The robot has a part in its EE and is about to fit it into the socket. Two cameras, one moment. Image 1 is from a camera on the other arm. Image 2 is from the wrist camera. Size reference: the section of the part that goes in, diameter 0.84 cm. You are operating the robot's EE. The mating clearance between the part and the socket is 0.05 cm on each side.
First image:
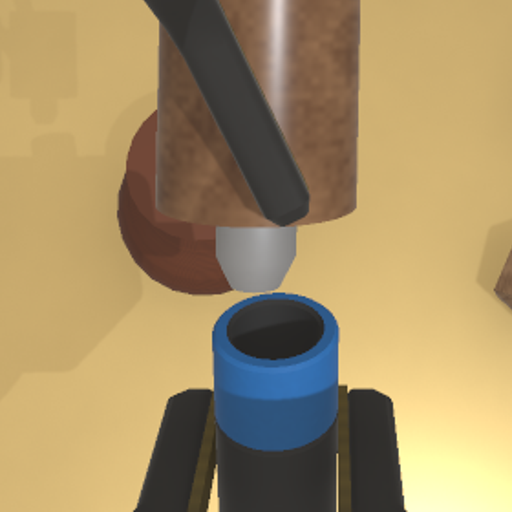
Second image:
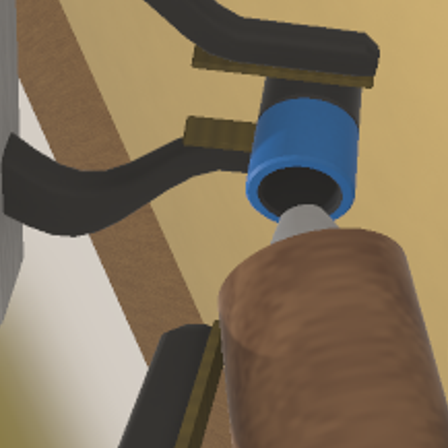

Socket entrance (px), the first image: [275, 327]
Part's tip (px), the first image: [255, 284]
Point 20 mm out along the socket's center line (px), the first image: [273, 153]
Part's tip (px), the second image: [301, 218]
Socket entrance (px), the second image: [300, 194]
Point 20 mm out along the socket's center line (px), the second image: [280, 351]
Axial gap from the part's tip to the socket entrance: 4.9 mm
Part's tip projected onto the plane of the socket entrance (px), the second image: [305, 184]
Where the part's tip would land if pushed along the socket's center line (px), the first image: [256, 325]
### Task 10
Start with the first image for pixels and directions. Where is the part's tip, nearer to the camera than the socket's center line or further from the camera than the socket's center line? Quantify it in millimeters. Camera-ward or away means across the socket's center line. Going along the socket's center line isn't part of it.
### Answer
Further, 0.6 mm
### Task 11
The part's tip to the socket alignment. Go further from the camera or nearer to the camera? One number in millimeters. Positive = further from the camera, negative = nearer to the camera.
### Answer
-0.6
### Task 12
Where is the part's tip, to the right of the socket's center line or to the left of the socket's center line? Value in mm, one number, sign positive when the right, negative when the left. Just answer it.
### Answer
-2.0
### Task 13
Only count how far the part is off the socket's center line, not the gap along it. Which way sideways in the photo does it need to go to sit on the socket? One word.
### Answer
right
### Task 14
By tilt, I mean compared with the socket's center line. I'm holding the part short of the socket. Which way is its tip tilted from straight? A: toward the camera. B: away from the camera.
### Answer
A
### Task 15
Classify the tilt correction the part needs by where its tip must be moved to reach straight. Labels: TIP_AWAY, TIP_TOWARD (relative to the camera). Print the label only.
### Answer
TIP_AWAY
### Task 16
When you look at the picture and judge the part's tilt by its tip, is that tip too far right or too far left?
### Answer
The tip is too far left.
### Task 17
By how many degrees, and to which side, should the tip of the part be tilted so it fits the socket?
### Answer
2° to the right
